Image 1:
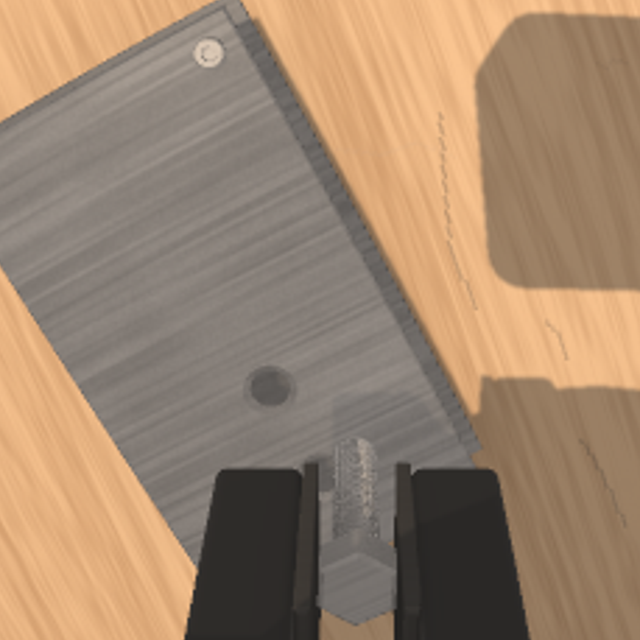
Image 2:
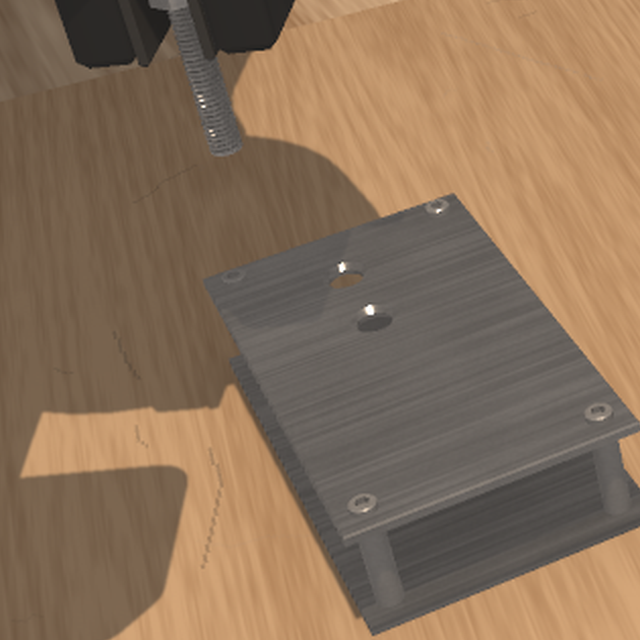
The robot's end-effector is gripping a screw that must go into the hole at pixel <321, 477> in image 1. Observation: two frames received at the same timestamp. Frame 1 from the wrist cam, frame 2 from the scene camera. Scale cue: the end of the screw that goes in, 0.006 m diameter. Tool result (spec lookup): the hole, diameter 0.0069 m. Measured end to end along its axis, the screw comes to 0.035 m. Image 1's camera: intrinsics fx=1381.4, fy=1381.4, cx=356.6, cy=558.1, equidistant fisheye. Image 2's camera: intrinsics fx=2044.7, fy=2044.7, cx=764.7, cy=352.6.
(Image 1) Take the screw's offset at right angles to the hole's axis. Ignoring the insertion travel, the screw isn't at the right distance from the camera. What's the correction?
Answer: Move it farther from the camera.

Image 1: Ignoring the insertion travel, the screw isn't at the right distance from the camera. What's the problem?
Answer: It's too close to the camera.

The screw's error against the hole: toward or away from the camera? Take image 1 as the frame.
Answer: Toward

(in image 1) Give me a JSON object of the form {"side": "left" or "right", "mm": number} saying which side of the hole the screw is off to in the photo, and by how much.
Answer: {"side": "right", "mm": 5.1}

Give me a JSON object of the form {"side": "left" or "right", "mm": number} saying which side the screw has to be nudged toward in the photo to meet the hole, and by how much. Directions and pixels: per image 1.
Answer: {"side": "left", "mm": 5.1}

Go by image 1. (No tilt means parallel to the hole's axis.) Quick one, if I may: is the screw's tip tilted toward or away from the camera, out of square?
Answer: Toward

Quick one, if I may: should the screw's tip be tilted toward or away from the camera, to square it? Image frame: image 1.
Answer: Away
